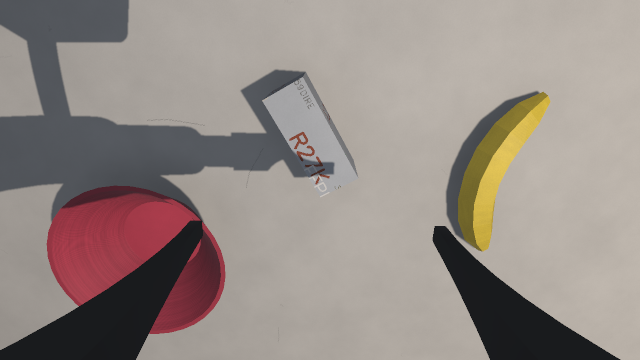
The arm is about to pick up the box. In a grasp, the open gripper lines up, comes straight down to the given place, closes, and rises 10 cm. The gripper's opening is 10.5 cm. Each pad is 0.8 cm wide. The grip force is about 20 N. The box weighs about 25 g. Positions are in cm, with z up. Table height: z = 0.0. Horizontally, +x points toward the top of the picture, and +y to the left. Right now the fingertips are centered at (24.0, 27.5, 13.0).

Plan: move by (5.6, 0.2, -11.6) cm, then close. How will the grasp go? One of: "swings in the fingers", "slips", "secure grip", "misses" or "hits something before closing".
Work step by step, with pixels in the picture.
Open fingertips: (242, 76) and (391, 80)
Their height above the table: 1.4 cm
Way in: clear.
The fingers overlap it by 2.7 cm from their tips.
They meet a corner or a slope.
That's too steep for friction to hold.
Answer: slips

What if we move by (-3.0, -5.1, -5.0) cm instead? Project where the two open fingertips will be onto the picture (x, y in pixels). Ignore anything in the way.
(315, 230) and (485, 234)

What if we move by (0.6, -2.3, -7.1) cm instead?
(273, 163) and (437, 167)

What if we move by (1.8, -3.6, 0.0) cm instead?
(280, 191) and (521, 197)

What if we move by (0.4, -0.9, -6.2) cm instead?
(248, 170) and (419, 174)

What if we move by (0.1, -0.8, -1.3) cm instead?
(226, 212) and (441, 217)

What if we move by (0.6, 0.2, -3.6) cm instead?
(217, 184) and (410, 188)

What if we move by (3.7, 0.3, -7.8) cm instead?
(230, 114) and (398, 118)

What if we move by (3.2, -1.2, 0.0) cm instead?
(221, 159) and (471, 165)
